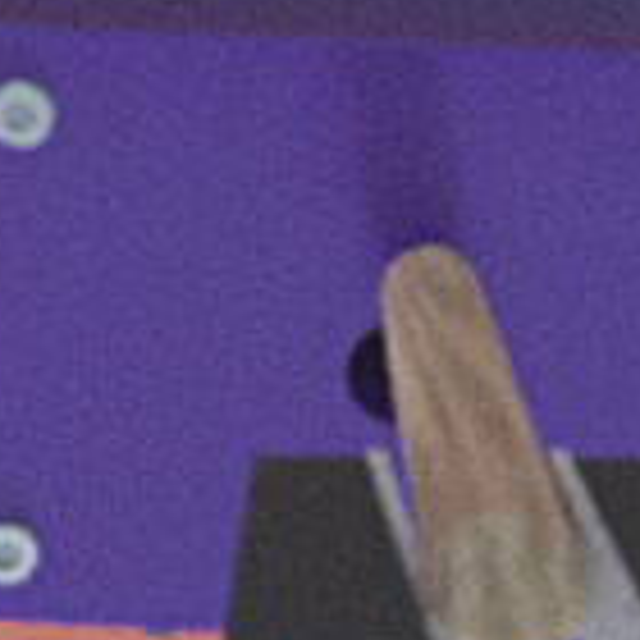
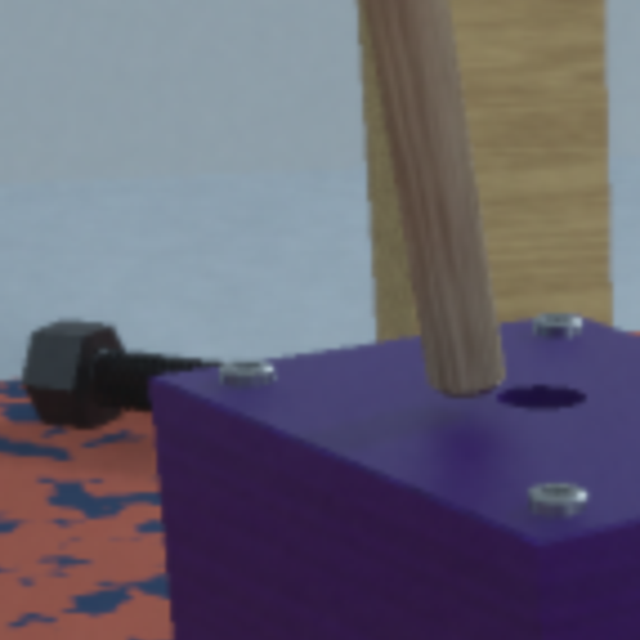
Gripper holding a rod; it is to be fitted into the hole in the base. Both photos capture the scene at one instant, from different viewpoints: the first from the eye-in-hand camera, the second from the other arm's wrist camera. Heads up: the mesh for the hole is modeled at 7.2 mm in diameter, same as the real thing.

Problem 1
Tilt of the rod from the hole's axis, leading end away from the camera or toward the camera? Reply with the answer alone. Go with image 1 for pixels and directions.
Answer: away
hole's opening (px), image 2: (542, 397)
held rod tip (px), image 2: (468, 388)
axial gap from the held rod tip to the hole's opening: 1.4 mm
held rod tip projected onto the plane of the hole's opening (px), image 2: (469, 405)
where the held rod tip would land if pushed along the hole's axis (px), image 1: (427, 285)
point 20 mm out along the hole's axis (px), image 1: (428, 493)

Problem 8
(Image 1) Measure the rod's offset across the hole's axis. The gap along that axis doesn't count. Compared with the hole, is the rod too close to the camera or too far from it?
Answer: Too close

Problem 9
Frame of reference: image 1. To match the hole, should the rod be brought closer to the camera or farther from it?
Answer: Farther
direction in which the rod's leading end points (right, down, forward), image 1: [0.11, -0.10, 0.99]
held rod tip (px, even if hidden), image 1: (429, 292)
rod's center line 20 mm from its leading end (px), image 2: (429, 142)
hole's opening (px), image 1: (401, 373)
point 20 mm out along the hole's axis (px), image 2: (533, 146)

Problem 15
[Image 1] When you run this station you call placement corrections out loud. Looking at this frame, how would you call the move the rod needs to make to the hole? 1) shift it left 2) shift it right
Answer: 1

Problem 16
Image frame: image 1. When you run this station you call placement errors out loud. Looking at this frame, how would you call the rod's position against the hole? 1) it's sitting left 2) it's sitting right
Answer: 2
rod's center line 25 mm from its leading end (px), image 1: (448, 364)

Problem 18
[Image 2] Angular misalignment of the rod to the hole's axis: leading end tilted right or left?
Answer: right

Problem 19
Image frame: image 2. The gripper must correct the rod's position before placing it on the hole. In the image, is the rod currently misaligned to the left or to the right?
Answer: To the left

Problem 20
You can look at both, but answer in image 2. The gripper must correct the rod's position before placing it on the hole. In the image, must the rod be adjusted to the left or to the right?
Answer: To the right
